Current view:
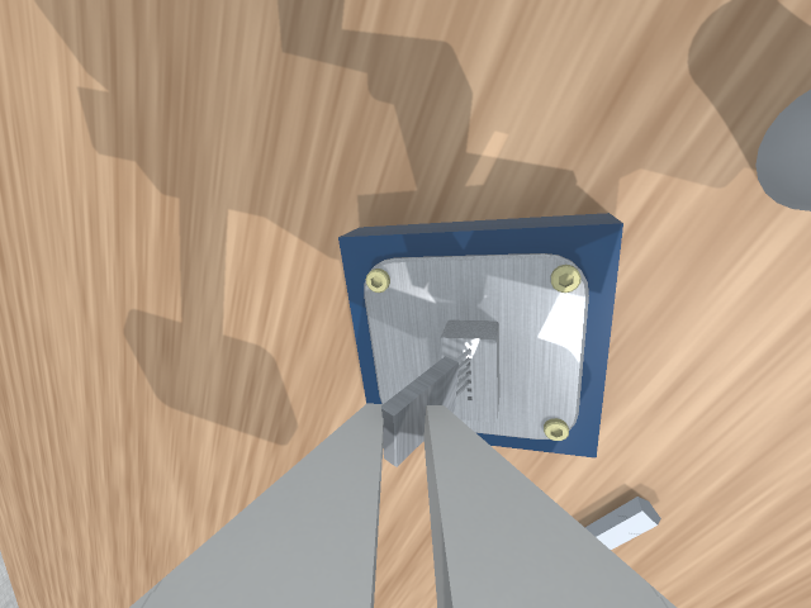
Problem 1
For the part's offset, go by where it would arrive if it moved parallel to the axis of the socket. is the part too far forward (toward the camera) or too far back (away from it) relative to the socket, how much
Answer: too far forward, 4.4 mm

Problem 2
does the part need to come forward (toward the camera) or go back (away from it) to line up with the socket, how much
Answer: back, 4.4 mm

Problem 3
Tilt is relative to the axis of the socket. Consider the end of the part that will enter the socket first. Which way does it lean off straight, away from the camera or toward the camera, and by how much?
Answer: Toward the camera, 7°

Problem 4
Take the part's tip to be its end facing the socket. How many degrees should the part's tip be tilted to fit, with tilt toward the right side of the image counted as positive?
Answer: -23°

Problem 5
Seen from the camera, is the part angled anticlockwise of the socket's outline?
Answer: No

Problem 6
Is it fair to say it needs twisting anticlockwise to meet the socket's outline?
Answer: Yes

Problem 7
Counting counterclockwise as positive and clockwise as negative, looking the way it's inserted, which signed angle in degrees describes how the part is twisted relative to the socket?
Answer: -8°
